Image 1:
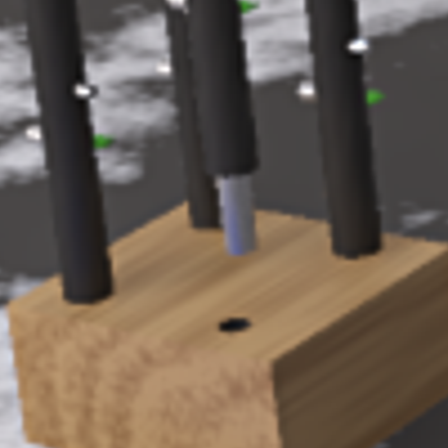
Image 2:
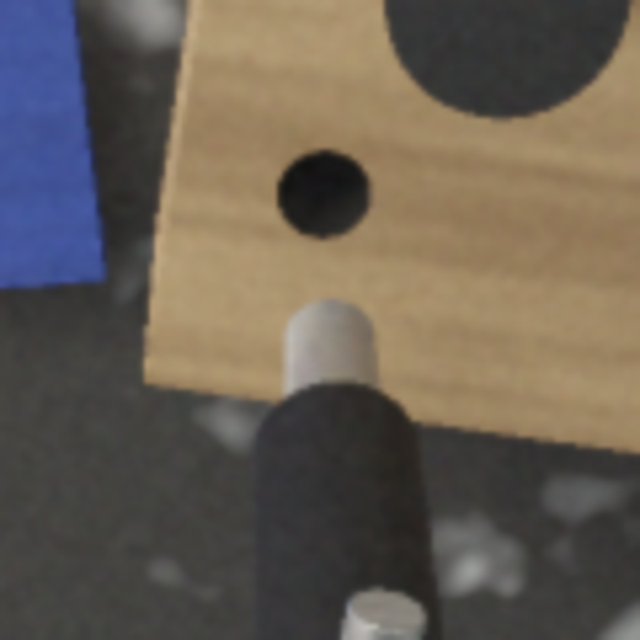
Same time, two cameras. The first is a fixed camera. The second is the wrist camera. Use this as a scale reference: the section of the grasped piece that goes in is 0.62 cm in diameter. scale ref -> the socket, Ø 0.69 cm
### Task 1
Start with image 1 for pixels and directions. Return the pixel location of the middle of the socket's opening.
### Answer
(234, 325)
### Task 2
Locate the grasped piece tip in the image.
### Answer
(242, 249)
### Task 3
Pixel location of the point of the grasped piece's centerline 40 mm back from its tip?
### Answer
(218, 51)
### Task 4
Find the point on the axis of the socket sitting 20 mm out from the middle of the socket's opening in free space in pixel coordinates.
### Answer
(222, 229)
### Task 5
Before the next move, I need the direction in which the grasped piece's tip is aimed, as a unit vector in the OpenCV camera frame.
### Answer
[0.10, 0.95, 0.30]
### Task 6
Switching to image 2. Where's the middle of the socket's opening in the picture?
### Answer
(324, 194)
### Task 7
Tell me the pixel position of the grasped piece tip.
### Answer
(330, 339)
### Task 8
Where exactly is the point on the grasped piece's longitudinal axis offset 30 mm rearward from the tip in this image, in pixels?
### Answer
(343, 566)
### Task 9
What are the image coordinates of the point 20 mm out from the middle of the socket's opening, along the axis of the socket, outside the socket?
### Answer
(331, 312)
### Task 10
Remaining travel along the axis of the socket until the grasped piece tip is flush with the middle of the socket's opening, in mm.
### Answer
16.3 mm
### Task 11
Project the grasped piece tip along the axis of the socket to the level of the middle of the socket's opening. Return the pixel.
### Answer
(324, 242)
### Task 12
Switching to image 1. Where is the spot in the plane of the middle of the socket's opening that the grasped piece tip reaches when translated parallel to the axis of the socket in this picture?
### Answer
(251, 327)
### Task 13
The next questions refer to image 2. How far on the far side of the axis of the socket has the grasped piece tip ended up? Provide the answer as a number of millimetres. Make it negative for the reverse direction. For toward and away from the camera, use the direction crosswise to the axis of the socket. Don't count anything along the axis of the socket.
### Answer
3.8
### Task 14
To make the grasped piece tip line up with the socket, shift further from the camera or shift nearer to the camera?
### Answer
Nearer
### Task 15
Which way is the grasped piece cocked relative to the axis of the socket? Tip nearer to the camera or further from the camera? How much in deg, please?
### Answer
0 deg
